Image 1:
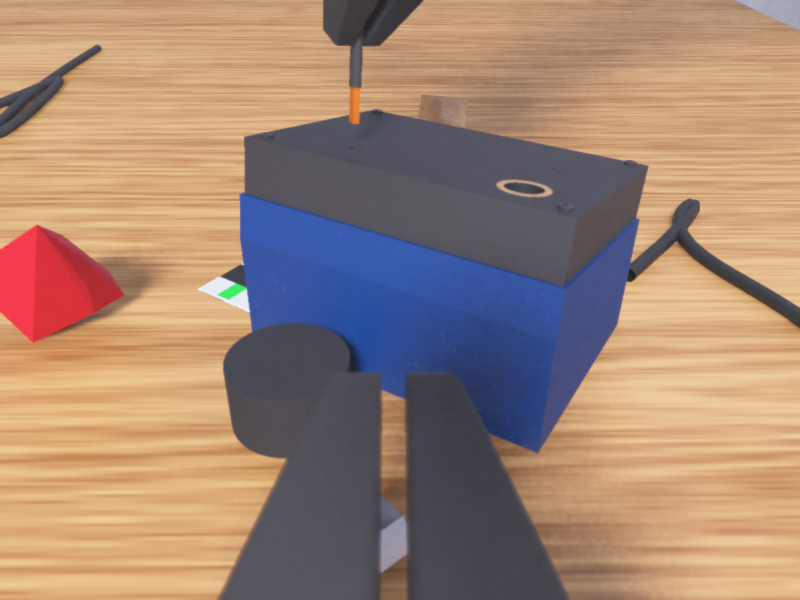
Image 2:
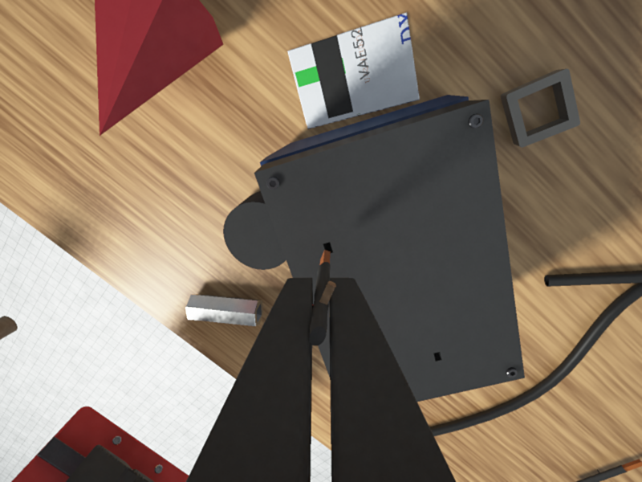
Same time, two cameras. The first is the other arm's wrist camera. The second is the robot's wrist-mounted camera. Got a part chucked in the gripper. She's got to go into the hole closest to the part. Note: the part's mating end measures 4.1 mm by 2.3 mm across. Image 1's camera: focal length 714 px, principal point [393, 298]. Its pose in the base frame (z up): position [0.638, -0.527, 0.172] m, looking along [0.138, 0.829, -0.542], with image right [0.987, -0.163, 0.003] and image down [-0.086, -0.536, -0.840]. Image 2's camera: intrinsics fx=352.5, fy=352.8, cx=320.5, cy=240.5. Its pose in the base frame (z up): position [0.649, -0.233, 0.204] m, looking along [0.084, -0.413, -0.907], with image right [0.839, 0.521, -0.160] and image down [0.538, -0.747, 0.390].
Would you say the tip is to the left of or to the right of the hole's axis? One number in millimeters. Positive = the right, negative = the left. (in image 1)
-1
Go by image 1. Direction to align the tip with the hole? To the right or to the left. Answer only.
right
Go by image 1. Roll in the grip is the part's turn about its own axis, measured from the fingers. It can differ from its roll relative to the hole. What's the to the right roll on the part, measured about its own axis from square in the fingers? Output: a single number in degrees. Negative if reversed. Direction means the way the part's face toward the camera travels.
-21
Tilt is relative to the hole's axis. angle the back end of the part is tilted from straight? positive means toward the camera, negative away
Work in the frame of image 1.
+2°
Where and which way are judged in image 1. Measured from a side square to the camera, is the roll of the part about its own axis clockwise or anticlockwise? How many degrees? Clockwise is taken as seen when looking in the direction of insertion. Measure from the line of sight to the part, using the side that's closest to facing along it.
Can't tell exactly from this view: somewhere between 12° anticlockwise and 52° anticlockwise. A closer look or another angle would help.
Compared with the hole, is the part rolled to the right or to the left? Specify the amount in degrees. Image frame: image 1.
left, 38°
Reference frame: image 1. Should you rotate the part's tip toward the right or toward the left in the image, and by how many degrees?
Toward the left, 2°
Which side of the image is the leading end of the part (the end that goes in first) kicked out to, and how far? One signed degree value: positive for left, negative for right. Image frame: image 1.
-2°
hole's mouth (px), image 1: [356, 148]
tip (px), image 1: [354, 122]
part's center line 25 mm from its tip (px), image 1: [356, 46]
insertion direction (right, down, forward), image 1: [-0.09, 0.90, 0.42]
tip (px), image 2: [325, 255]
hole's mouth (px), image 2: [328, 248]
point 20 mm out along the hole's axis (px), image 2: [328, 270]
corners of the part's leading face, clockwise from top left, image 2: [324, 249], [330, 251], [326, 261], [320, 259]
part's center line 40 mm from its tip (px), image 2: [319, 316]
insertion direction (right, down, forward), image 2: [0.01, -0.35, 0.94]
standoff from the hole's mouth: 9 mm
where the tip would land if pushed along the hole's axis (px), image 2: [325, 246]
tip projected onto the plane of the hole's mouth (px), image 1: [352, 148]
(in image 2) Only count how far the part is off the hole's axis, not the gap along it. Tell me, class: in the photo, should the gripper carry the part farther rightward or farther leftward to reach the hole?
It should carry it farther rightward.
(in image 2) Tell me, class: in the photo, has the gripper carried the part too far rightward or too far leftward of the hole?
It has carried it too far leftward.
